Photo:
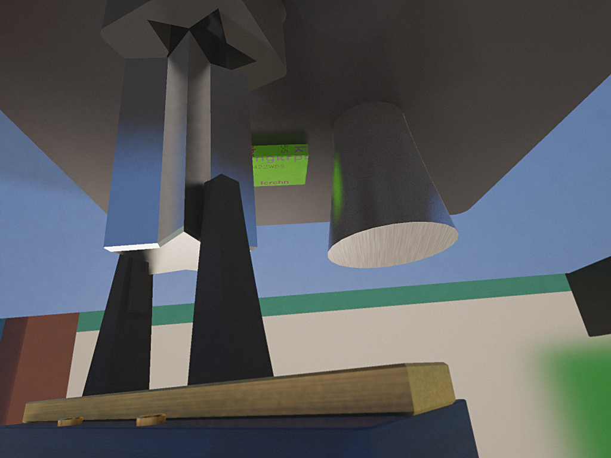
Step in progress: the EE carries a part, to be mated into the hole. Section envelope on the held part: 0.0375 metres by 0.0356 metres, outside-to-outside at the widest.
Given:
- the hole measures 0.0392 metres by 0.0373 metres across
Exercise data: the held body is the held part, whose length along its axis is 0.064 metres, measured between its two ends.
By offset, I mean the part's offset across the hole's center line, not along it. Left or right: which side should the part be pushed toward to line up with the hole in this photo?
right
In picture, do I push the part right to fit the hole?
Yes
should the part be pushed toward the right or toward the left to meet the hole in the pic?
toward the right
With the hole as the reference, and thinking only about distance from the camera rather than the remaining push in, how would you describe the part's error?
Closer to the camera than the target
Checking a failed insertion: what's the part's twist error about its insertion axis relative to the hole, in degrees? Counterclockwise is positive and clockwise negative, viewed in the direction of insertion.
14°
